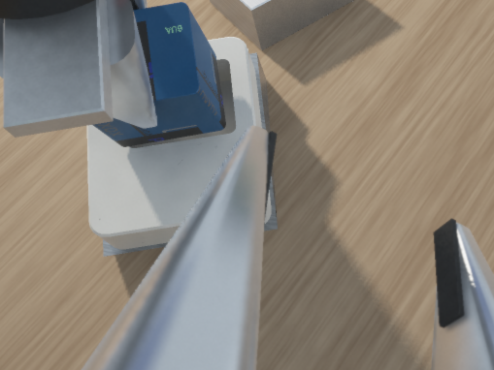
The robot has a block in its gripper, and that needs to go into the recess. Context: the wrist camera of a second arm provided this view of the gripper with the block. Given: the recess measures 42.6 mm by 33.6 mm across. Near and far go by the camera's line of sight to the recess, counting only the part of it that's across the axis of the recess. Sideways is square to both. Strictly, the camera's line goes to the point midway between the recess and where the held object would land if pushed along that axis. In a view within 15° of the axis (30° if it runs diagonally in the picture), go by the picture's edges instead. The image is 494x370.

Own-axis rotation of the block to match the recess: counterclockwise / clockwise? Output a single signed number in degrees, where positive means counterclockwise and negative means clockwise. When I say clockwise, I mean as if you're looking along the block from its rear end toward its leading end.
-1

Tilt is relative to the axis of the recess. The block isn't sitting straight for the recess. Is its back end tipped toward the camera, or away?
Toward

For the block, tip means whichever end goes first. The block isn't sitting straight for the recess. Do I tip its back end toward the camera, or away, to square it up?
Away
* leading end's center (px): [168, 98]
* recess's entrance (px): [179, 102]
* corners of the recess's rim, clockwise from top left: [124, 74], [229, 57], [236, 132], [127, 149]
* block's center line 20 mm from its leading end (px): [151, 79]
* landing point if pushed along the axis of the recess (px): [171, 104]
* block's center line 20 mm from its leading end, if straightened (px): [150, 71]
